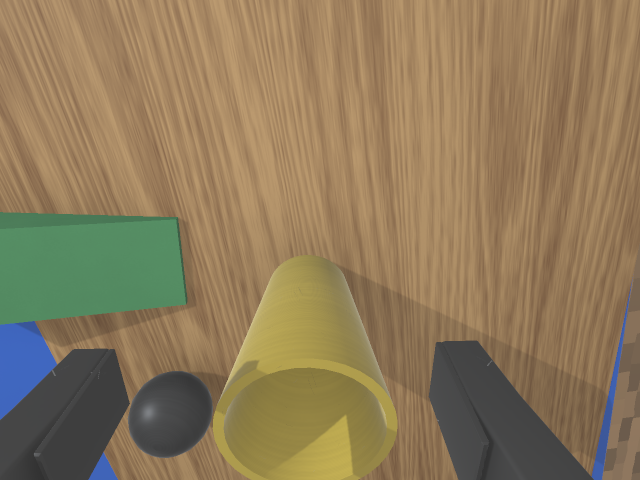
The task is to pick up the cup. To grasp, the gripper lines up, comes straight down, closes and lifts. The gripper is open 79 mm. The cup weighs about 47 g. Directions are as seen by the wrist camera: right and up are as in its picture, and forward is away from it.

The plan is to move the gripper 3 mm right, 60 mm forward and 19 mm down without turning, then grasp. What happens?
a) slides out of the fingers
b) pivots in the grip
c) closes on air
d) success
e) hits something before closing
d

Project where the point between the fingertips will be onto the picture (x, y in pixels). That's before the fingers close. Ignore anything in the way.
[301, 368]
